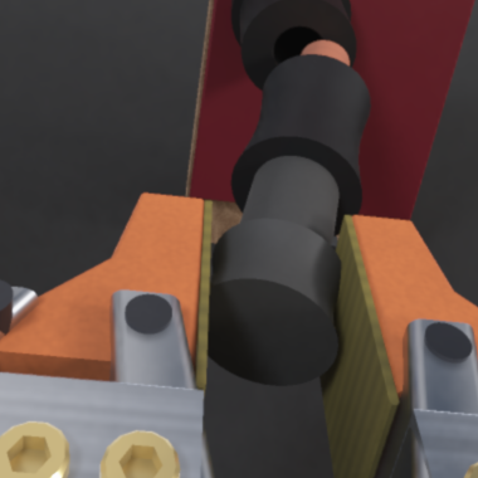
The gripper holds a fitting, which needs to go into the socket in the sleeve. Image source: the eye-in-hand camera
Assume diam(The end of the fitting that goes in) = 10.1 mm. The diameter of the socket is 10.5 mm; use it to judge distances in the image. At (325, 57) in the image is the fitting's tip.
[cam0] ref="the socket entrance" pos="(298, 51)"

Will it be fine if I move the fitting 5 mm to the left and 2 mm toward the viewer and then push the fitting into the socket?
No. Swing the fitting's rear end 13 degrees to the right, pivoting on its tip. Then make that move, and guide it straight in.

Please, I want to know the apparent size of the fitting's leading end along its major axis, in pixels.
38 px

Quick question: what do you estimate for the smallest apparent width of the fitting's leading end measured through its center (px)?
33 px

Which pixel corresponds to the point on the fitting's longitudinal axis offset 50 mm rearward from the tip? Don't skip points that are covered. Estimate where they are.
(290, 213)

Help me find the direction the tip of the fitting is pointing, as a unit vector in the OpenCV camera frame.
[0.23, -0.46, 0.86]

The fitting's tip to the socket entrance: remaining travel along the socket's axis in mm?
1 mm

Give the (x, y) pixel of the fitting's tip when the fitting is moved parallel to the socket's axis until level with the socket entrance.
(325, 55)

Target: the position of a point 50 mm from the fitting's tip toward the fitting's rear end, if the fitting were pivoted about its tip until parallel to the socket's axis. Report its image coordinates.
(370, 205)
